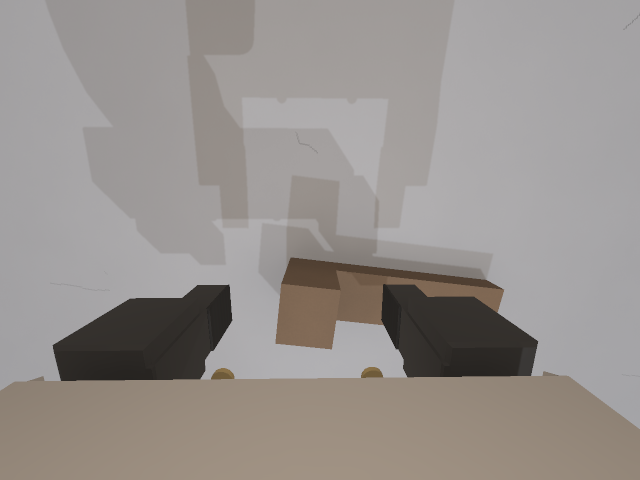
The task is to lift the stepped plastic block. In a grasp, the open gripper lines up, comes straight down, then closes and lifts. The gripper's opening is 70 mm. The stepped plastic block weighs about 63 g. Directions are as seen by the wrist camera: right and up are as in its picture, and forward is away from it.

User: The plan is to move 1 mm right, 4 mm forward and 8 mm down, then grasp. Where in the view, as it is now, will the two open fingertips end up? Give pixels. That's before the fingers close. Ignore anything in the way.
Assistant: (236, 317) and (382, 316)

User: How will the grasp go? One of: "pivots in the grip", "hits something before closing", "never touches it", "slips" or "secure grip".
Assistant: secure grip

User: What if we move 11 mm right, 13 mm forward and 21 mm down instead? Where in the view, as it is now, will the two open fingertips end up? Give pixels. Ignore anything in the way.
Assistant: (261, 338) and (397, 337)

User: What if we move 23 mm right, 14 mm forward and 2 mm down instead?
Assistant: (284, 300) and (418, 299)

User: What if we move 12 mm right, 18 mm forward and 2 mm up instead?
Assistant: (265, 290) and (395, 289)

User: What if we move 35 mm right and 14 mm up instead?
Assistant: (305, 272) and (456, 272)
